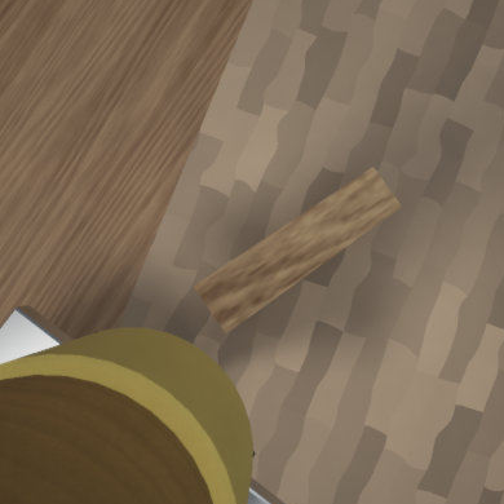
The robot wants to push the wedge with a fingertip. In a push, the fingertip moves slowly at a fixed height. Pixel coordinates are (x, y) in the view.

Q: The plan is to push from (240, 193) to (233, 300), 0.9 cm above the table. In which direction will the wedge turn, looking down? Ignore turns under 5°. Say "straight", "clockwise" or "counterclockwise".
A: counterclockwise

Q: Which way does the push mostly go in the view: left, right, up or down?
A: down
